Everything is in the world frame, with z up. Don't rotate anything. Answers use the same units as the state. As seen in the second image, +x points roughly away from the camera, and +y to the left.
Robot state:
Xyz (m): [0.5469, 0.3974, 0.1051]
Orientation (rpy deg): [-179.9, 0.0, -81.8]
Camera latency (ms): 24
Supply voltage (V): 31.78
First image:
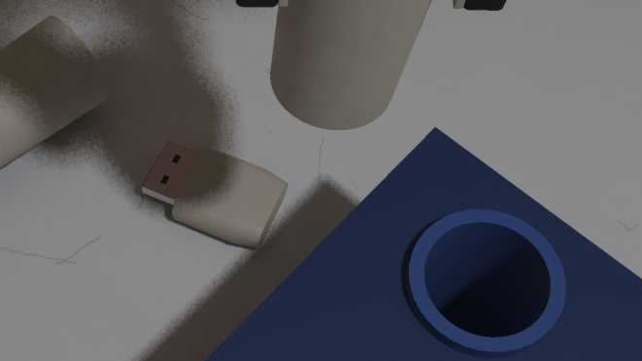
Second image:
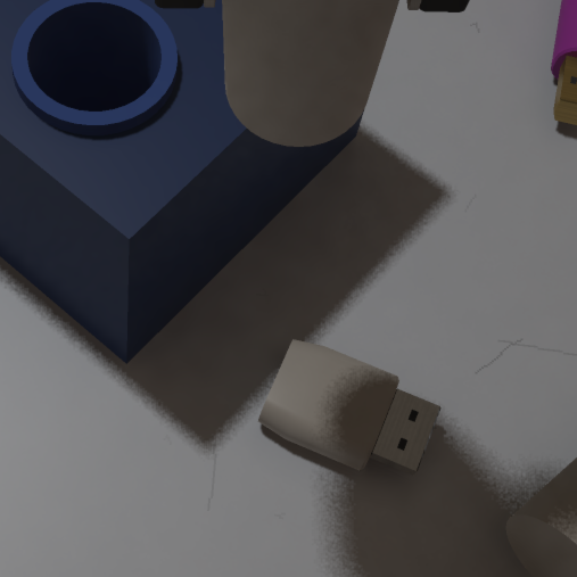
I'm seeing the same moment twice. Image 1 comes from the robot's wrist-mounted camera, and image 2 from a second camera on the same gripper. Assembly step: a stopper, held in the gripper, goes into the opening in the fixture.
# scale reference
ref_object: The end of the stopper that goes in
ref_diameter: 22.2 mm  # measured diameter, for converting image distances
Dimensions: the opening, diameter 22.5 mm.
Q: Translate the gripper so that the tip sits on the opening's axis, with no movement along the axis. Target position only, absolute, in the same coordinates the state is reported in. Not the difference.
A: [0.5662, 0.4299, 0.1051]
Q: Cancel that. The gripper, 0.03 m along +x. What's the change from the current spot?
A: [0.0300, 0.0000, 0.0000]
